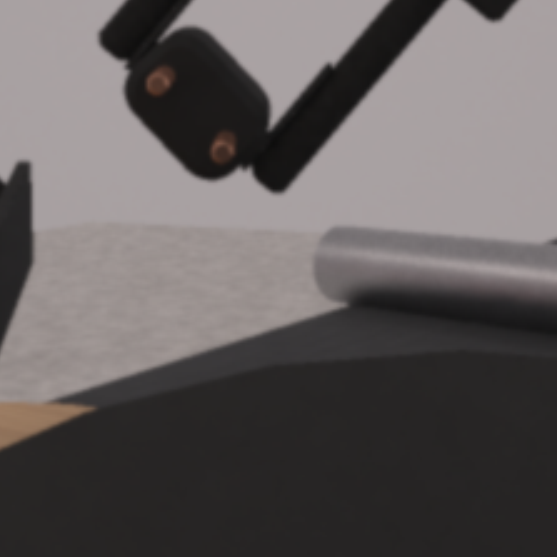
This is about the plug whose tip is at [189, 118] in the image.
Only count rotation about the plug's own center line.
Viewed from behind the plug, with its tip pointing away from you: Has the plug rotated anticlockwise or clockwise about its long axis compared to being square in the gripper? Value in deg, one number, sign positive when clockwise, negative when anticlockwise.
-6
